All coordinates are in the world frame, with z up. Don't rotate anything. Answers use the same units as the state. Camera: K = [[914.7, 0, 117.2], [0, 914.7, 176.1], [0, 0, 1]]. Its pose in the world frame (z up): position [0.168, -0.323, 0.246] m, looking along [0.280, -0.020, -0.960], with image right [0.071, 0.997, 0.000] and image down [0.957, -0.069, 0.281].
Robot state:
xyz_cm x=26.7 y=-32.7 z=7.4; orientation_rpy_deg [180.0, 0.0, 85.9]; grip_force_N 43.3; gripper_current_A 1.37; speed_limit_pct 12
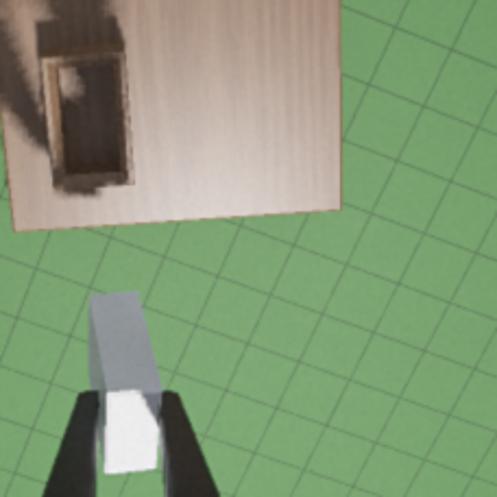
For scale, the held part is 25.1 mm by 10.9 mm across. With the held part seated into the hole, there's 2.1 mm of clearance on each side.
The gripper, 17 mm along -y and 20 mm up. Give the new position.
x=26.7 y=-34.4 z=9.4
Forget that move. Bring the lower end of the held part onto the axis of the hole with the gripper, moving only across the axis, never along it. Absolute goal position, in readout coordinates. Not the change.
x=22.9 y=-33.1 z=7.4
